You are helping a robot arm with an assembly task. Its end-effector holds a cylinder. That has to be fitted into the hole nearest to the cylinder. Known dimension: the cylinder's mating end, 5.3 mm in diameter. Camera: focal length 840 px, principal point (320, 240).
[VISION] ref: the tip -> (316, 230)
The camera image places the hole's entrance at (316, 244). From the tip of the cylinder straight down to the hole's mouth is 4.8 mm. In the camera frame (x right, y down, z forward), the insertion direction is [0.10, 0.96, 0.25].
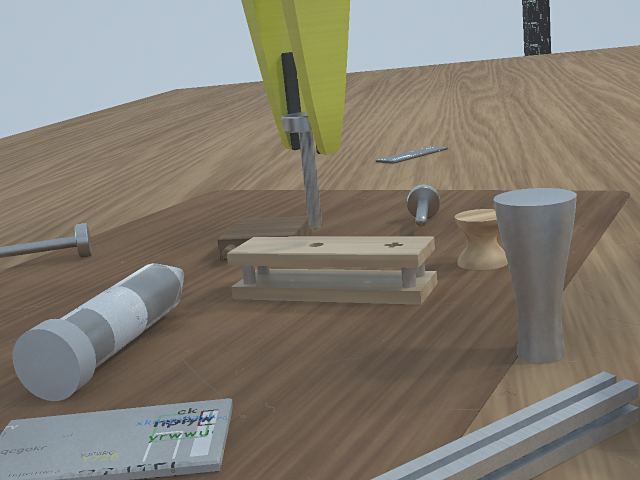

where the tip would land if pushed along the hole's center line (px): (317, 242)
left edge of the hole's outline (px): (308, 245)
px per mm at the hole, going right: 2.6

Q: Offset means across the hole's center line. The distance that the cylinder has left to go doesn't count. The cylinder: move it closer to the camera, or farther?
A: Closer

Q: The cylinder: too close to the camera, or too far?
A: Too far
